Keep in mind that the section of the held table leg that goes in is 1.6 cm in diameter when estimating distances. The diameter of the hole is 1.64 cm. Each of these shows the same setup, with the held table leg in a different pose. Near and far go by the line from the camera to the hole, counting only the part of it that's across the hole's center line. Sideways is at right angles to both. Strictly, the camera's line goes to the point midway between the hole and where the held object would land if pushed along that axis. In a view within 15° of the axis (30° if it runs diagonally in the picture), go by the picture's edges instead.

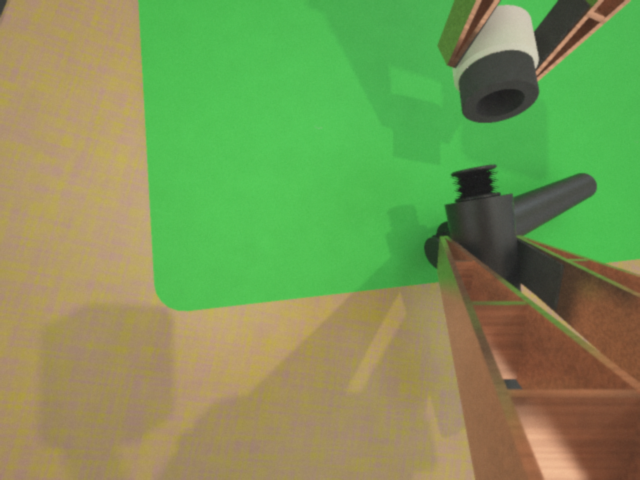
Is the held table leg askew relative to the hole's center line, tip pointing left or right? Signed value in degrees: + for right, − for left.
0
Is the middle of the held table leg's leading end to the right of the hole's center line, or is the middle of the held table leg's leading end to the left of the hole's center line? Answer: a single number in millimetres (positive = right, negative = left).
-11.3
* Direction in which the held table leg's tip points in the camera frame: [-0.17, -0.98, -0.05]

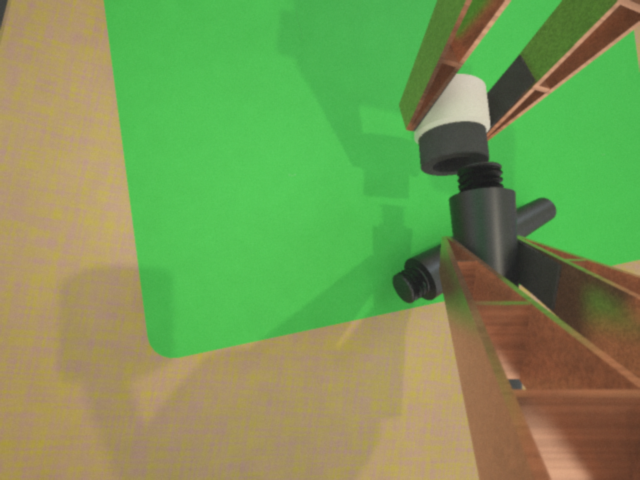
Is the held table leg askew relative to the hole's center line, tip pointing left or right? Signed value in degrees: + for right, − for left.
2
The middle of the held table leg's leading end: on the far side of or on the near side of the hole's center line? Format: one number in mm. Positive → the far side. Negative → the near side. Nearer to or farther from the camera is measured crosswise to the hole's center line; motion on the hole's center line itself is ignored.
-3.6
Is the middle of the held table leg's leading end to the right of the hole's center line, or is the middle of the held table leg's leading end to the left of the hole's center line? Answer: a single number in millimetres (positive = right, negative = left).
8.6
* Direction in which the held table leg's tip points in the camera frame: [-0.01, -0.99, 0.16]
